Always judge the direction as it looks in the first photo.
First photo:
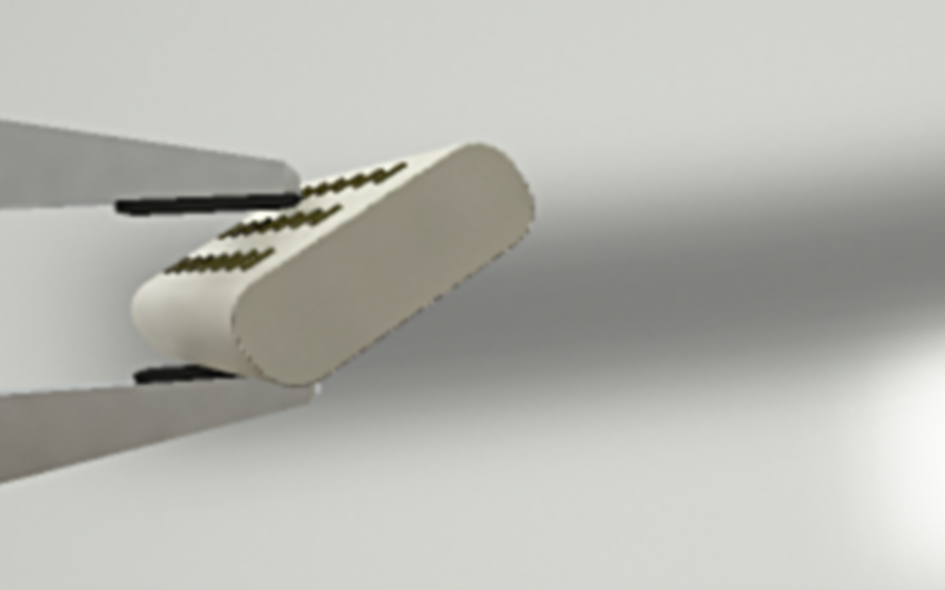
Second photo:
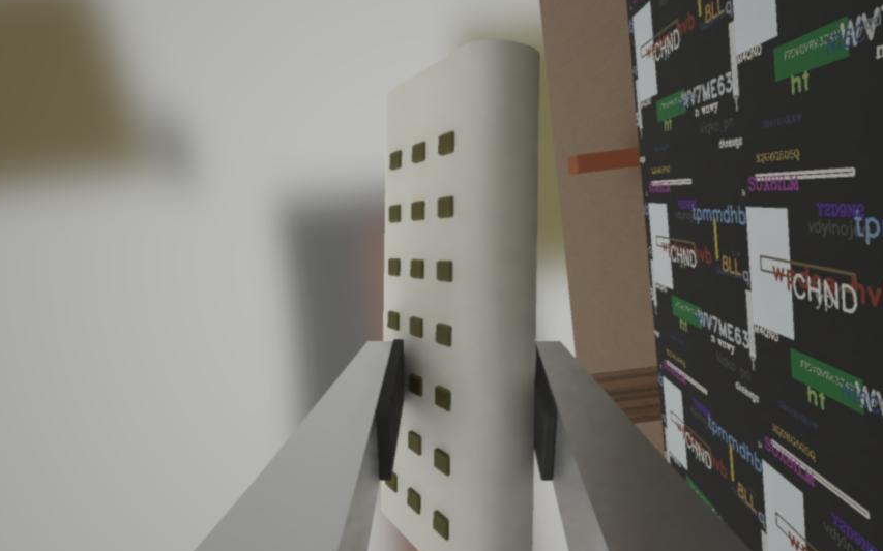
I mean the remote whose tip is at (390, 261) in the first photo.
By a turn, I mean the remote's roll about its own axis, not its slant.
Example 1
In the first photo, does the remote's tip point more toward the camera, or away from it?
Toward
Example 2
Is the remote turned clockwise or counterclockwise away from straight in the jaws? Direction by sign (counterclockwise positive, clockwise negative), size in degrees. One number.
30
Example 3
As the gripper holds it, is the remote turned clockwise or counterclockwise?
Counterclockwise
